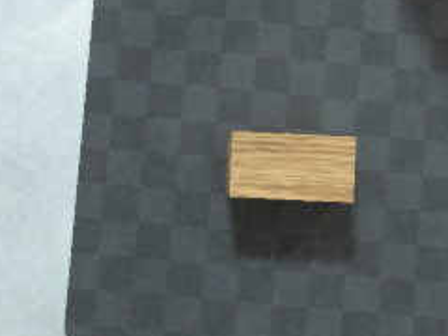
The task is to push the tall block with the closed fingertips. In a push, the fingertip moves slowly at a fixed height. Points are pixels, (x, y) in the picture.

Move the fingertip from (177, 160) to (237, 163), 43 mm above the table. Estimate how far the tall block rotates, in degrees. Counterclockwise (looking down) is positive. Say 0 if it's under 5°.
0
